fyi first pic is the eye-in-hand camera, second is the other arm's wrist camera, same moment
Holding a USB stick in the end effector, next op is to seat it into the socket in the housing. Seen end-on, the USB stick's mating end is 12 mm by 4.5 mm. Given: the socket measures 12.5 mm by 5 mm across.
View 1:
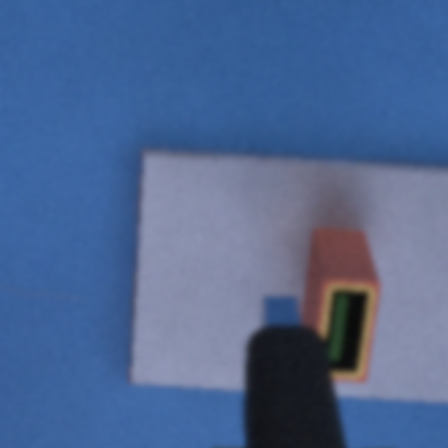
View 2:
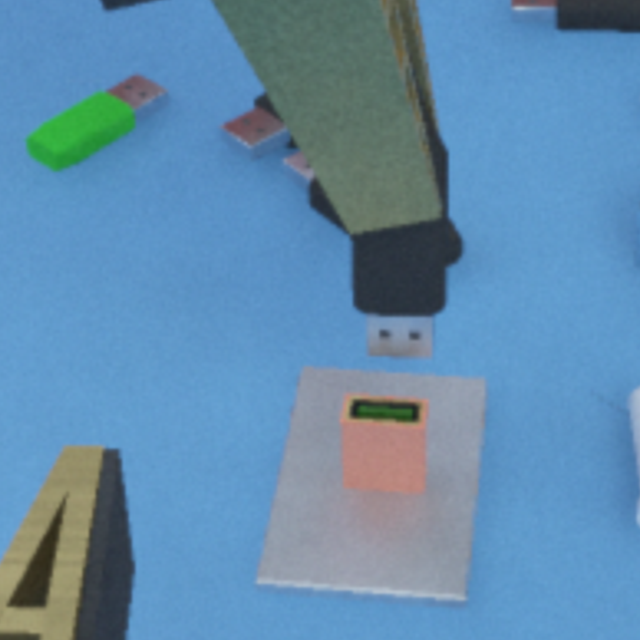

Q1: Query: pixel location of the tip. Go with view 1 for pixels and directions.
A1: [277, 336]
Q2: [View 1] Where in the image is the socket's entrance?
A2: [345, 331]
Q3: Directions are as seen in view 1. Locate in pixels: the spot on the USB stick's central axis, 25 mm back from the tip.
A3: [291, 441]
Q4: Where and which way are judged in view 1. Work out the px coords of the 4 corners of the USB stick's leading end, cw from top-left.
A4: [262, 294], [297, 295], [293, 377], [258, 377]
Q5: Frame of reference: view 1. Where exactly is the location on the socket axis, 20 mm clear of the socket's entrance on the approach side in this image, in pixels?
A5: [363, 409]
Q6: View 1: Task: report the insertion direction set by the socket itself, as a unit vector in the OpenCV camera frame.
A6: [0.03, -0.46, 0.89]
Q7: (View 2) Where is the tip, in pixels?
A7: [400, 349]
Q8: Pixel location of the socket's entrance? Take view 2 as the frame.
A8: [384, 410]
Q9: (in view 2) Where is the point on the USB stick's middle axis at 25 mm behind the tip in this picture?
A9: [399, 242]
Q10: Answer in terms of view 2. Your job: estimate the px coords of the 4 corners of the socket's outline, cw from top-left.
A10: [351, 398], [420, 403], [417, 423], [348, 418]
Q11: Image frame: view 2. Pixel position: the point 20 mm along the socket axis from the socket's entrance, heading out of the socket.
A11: [383, 327]
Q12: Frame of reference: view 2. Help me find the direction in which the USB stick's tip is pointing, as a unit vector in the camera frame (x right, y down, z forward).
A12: [0.04, 0.76, 0.65]
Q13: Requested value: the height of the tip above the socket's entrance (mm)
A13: 6.3 mm
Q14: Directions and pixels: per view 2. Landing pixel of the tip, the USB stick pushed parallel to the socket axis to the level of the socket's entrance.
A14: [400, 375]
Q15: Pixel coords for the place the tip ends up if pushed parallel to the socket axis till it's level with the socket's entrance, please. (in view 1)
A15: [274, 314]
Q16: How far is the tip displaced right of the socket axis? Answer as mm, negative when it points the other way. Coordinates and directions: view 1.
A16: -8.7
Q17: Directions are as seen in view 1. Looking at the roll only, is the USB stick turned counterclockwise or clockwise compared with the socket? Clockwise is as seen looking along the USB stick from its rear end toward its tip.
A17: counterclockwise
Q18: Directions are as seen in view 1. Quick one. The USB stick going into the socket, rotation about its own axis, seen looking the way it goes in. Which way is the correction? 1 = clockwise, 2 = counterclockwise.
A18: 1
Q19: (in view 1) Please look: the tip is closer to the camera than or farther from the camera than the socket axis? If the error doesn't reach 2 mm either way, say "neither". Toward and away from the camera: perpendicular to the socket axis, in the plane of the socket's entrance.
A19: closer
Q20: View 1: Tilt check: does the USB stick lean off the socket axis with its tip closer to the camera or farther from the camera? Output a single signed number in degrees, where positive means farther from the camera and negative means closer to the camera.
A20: 0.0
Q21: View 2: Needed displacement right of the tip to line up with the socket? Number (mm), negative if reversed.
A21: -3.0
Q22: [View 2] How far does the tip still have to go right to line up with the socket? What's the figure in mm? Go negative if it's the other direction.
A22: -3.0
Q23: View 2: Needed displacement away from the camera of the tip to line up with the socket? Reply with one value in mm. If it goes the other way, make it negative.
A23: -9.3
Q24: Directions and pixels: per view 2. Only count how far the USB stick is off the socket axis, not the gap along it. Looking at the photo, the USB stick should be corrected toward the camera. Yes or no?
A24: Yes
